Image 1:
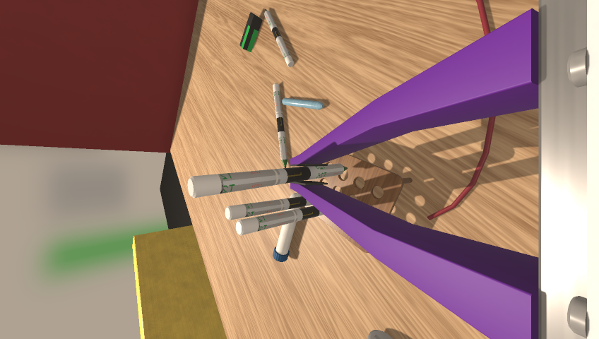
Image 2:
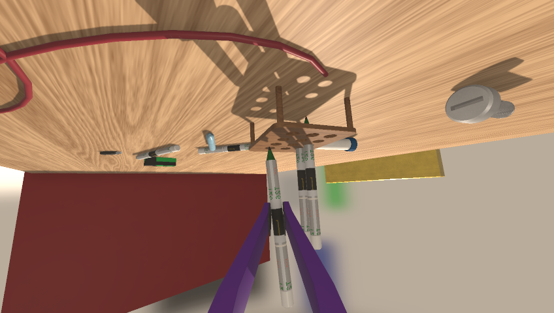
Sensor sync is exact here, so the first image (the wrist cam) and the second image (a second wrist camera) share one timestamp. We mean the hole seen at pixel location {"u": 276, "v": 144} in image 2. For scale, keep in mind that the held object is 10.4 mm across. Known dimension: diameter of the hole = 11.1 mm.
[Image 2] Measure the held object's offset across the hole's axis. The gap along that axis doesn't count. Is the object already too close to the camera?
Yes

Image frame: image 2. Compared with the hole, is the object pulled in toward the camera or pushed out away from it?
Pulled in

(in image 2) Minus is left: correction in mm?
6.7 mm

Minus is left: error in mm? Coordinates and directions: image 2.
-6.7 mm

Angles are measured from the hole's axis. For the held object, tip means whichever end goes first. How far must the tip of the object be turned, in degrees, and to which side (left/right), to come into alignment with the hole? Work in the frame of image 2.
4 degrees, right

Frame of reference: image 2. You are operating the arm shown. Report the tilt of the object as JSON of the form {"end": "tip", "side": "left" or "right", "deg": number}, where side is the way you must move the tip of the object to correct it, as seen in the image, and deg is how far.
{"end": "tip", "side": "right", "deg": 4}

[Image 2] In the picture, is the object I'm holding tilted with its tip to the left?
Yes
